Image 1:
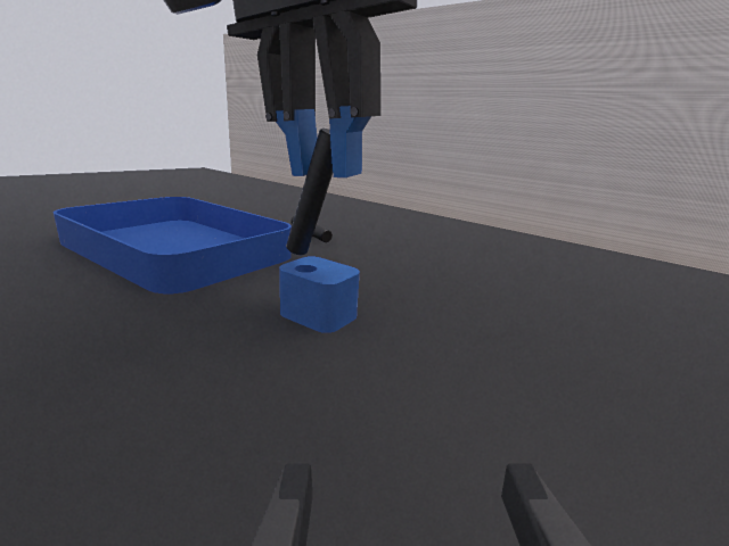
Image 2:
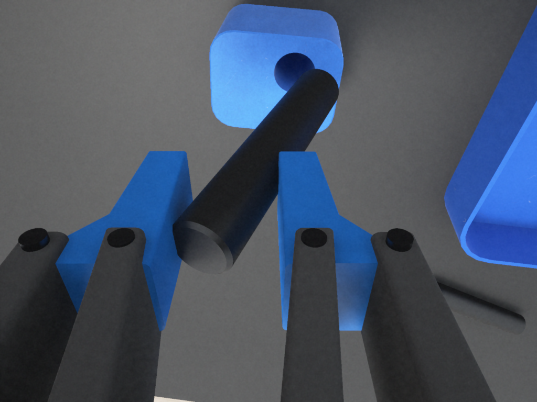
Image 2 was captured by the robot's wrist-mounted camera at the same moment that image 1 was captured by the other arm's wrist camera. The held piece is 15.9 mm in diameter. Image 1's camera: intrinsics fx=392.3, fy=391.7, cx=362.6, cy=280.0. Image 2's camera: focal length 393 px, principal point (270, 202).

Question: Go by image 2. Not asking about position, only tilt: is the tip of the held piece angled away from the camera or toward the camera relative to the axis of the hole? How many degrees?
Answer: 0 degrees
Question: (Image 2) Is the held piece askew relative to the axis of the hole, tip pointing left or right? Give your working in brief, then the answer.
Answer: Tip at (318, 89)
50 mm back along its center line: (263, 163)
If it were straight, that would be at (321, 168)
The difference has a component of 58.1 px left
At about 3.65 px/mm, that's 58.1 / 3.65 = 15.9 mm
Its tail end leans asin(15.9 / 50) = 19° that way, so its tip points right
Answer: right
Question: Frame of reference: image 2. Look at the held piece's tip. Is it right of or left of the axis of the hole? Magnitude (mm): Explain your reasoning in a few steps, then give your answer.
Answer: Tip at (318, 89), hole at (294, 73)
Gap along the axis ≈ 12.0 mm
Pushed straight in, it lands at (317, 75)
Its miss has a component of 23.3 px right
Scale that way ≈ 2.58 px/mm
Offset = 23.3 / 2.58 = 9.0 mm
Answer: 9.0 mm right
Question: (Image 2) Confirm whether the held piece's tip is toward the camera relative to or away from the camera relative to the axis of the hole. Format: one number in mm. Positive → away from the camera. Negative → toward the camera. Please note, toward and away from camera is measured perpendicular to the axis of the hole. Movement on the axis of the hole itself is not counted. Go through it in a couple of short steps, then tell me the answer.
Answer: Image 2: tip at (318, 89), hole at (294, 73)
Image 1: tip at (296, 249), hole at (305, 268)
Let g be the gap along the axis, d the offset away from image 2's camera, and s the offset to the right in image 2
s ≈ 9.0 mm
In image 2 it looks 5.0 mm out along the axis: 0.38 g + 0.92 d - 0.07 s = 5.0
In image 1 it looks 13.4 mm out along the axis: 0.94 g + 0.28 d + 0.2 s = 13.4
Solving: g = 12.0 mm, d = 1.2 mm
Answer: 1.2
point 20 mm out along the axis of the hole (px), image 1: (306, 241)
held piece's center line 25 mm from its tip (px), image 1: (305, 219)
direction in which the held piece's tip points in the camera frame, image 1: [-0.34, 0.81, 0.48]
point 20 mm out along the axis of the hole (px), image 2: (293, 96)
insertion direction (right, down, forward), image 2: [0.08, -0.65, 0.76]
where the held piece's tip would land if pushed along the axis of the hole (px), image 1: (296, 265)
